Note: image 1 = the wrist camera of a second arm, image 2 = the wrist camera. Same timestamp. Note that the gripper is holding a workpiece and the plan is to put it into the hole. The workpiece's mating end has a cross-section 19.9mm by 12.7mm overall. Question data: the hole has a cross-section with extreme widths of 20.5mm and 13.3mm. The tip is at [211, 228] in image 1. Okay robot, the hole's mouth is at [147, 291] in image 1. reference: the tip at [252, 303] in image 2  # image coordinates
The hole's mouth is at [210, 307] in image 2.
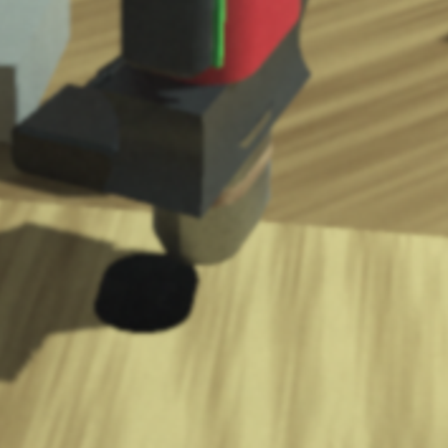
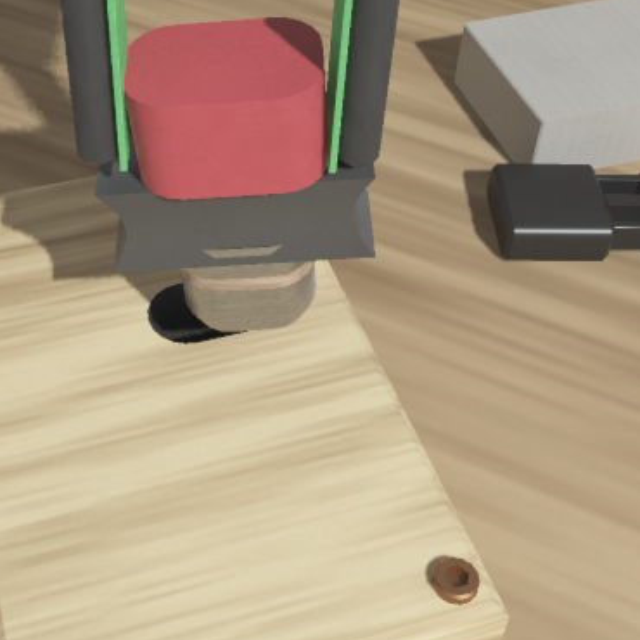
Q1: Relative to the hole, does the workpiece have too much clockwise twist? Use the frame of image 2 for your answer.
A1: Yes.

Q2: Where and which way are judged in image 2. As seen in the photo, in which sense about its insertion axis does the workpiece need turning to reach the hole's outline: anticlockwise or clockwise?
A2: anticlockwise

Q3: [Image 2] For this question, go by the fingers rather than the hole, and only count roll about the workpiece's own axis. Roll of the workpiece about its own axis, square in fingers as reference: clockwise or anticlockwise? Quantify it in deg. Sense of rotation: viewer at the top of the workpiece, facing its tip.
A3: 0°

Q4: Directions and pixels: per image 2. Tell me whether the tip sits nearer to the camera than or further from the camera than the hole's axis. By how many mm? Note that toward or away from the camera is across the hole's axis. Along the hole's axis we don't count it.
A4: 6 mm nearer

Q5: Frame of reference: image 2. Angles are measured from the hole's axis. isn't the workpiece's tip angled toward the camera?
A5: no

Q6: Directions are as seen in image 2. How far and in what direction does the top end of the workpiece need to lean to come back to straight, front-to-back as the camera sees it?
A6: 2° away from the camera

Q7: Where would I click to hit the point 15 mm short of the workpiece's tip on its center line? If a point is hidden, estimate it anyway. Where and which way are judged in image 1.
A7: [212, 136]

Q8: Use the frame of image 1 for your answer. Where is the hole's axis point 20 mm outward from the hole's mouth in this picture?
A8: [149, 161]

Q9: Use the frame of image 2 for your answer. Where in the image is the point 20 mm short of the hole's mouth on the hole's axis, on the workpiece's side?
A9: [209, 217]

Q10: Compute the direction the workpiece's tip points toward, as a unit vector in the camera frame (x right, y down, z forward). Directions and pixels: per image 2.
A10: [0.10, 0.69, 0.71]

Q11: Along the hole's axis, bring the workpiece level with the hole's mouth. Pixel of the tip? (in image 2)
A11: [250, 337]

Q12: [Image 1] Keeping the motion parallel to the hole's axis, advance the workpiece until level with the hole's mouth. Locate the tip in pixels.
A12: [209, 279]

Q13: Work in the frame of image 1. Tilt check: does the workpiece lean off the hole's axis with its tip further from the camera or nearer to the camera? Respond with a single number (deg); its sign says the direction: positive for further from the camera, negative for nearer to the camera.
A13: 6

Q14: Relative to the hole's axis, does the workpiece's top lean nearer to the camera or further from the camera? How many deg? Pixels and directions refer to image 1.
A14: 6° nearer
